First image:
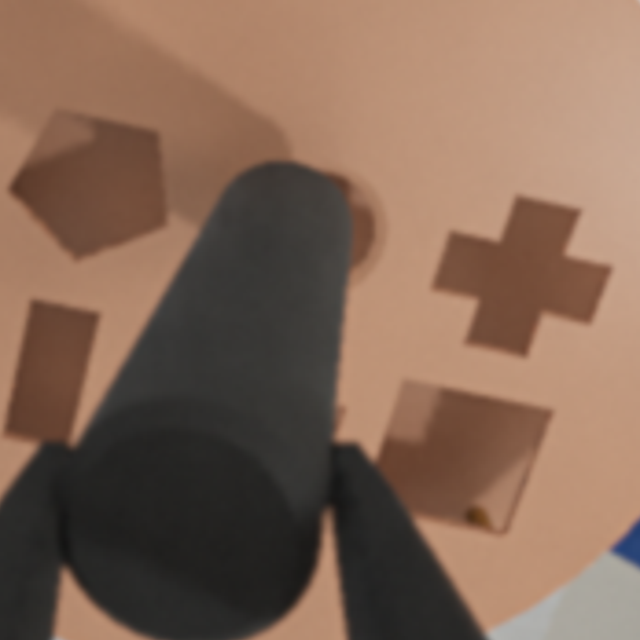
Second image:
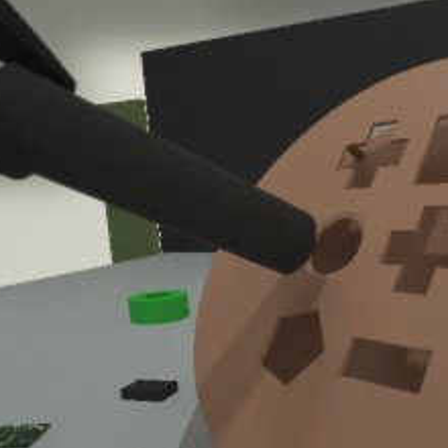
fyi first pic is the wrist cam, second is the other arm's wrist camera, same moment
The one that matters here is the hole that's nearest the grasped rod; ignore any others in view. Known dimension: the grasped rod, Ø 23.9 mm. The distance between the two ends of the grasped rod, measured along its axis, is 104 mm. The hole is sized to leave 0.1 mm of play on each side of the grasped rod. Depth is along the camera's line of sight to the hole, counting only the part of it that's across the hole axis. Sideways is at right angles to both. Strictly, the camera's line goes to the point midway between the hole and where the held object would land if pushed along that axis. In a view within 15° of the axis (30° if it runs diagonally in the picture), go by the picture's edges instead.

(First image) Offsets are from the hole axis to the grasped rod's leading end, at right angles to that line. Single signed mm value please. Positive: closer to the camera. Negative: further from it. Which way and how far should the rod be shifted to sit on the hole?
-7

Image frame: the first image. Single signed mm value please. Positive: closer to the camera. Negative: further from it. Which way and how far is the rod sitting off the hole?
7

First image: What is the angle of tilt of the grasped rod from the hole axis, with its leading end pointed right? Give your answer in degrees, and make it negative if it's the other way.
7

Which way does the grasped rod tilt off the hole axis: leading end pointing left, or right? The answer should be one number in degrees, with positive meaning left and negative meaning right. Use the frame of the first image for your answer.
-7

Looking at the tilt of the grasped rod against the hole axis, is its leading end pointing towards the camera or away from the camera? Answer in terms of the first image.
away

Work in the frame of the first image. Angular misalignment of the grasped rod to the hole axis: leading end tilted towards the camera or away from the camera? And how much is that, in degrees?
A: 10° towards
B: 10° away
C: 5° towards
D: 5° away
B

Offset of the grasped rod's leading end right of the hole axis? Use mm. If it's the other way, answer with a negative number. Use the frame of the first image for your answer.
-4
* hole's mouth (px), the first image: x=310, y=232
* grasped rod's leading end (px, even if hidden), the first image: x=283, y=225
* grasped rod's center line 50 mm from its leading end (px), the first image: x=251, y=323
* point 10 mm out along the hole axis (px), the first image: x=315, y=255
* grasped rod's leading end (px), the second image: x=297, y=244
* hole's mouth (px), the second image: x=333, y=244
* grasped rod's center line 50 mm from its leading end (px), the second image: x=176, y=189
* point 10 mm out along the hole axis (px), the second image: x=317, y=230
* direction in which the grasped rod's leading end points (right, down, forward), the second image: [0.71, 0.29, 0.64]
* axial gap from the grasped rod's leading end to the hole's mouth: 12 mm
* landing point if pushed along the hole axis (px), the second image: x=317, y=260
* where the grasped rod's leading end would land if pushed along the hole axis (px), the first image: x=278, y=200
